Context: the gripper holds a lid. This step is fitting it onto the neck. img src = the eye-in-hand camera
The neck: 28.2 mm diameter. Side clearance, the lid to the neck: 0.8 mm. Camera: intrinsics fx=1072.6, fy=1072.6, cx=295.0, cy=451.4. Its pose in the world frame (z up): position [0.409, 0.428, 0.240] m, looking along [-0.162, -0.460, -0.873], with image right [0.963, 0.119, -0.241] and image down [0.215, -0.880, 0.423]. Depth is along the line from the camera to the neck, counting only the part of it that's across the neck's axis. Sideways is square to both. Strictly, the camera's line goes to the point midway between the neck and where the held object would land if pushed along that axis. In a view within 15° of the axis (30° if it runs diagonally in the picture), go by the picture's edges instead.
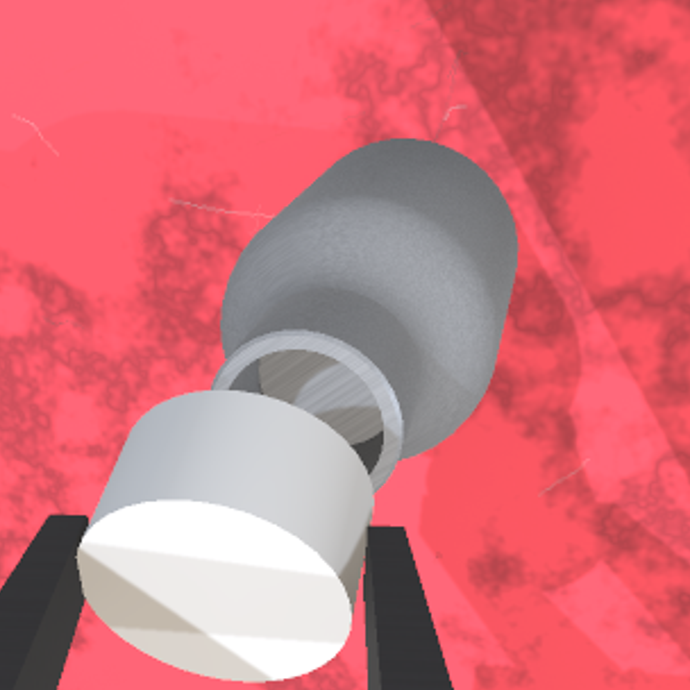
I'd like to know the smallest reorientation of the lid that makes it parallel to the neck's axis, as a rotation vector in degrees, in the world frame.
[-18, -4, 0]
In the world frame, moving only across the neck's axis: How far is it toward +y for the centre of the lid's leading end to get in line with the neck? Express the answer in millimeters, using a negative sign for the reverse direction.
3
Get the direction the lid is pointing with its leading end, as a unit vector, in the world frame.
[-0.08, 0.30, -0.95]
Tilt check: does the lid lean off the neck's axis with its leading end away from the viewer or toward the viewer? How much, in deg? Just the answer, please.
15° toward
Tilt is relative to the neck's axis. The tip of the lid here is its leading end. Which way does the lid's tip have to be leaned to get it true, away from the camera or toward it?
Away
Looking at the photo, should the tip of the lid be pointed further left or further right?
It should be pointed further right.
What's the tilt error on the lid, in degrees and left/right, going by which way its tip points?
10° left
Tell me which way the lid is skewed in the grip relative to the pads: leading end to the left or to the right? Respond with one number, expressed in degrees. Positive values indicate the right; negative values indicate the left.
9
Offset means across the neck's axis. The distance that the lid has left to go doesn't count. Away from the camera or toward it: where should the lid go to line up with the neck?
Toward it
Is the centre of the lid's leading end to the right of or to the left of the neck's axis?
Left
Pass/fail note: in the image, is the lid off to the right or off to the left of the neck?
Off to the left
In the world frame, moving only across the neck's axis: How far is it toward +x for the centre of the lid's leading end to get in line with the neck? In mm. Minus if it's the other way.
4
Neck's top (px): [302, 427]
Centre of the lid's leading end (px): [247, 486]
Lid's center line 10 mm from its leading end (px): [229, 543]
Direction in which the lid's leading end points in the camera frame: [0.19, -0.69, 0.70]
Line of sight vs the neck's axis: 28°
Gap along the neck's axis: 14 mm
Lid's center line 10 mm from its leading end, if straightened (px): [224, 523]
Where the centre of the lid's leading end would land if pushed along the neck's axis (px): [274, 442]
